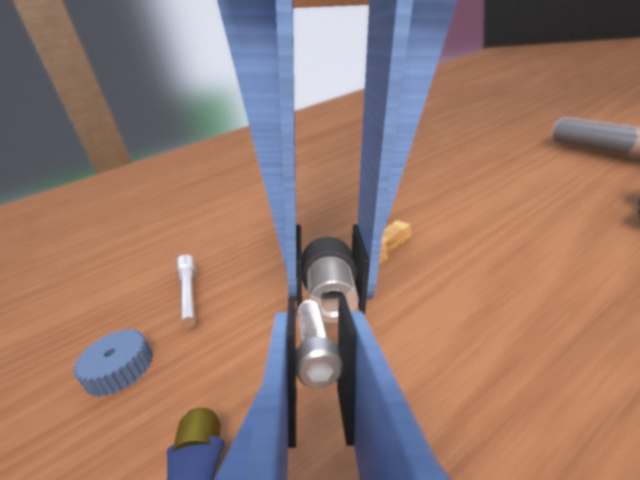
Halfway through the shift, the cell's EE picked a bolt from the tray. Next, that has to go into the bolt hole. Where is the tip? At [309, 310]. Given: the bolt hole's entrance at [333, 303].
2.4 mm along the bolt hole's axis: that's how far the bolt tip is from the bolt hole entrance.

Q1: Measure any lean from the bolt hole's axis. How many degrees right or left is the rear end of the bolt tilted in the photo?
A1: 4° right.
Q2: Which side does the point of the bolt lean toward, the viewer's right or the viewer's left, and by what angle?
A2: The viewer's left, 4°
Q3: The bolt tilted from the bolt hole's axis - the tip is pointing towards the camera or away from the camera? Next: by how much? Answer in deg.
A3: away, 4 degrees
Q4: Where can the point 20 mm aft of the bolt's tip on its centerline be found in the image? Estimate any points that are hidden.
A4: [318, 361]
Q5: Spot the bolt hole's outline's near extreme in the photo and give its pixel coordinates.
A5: [332, 292]
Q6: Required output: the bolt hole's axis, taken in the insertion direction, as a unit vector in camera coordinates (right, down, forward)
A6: [-0.05, -0.42, 0.90]
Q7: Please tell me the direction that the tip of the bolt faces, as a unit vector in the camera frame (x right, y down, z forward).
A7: [-0.12, -0.36, 0.93]
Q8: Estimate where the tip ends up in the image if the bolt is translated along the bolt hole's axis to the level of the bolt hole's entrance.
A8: [309, 304]
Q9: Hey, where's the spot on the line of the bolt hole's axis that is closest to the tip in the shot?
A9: [334, 308]
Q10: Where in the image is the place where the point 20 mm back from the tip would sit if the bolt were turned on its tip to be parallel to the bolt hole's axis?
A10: [312, 366]
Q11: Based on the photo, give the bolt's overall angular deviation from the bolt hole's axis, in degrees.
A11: 5 degrees
